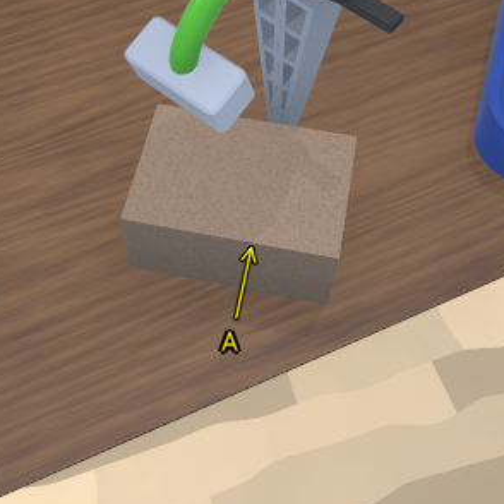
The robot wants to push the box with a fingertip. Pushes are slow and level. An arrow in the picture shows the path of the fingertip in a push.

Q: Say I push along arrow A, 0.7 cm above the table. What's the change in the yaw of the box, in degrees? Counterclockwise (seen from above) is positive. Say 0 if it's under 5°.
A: 9
